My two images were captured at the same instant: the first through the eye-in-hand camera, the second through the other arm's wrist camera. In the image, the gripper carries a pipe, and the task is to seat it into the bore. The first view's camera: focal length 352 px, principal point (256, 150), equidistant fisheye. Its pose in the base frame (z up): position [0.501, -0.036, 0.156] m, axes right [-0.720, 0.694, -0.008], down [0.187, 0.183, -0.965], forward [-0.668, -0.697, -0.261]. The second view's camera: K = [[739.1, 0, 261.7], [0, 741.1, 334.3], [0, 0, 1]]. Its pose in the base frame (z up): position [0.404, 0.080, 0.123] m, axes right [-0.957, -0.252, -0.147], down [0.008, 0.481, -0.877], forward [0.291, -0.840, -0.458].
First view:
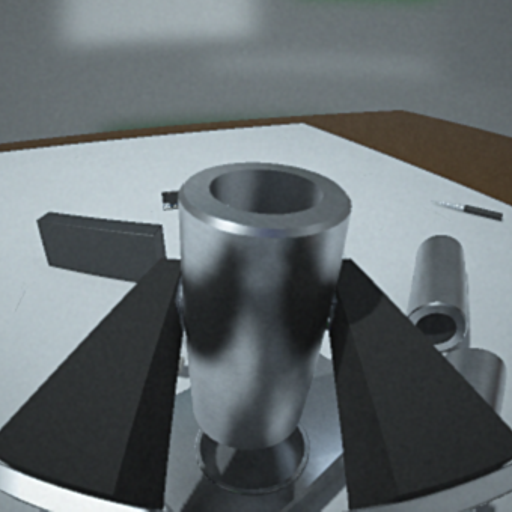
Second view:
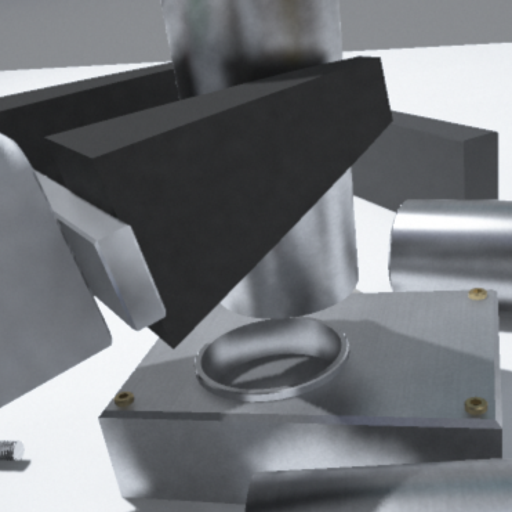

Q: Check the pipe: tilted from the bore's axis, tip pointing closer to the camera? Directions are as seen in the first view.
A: No
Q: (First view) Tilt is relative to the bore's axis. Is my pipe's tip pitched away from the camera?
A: Yes.
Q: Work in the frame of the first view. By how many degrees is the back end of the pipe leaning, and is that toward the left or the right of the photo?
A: 4°, toward the right.
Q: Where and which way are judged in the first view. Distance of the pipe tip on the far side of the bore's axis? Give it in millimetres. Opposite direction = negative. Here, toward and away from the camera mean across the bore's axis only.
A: 8.7
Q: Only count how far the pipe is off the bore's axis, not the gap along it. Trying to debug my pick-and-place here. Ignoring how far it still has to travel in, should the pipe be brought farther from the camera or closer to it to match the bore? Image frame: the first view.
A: Closer
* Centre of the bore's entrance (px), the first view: (252, 445)
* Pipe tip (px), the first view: (247, 404)
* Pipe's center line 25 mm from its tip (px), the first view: (251, 362)
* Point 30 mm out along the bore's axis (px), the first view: (250, 403)
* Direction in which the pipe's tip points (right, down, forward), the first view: [-0.06, 0.96, 0.29]
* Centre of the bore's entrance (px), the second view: (270, 350)
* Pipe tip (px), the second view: (286, 281)
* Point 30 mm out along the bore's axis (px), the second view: (253, 245)
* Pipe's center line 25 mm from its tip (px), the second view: (275, 191)
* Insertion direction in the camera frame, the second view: [0.15, 0.88, 0.46]
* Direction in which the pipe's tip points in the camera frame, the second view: [0.13, 0.84, 0.52]
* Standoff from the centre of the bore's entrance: 16.7 mm
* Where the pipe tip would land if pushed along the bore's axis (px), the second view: (295, 337)
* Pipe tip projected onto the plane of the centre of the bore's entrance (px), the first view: (248, 426)
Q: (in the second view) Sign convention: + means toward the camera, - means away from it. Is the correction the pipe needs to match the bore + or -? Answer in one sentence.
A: The correction is +.
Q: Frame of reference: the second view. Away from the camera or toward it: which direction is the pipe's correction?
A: Toward the camera.
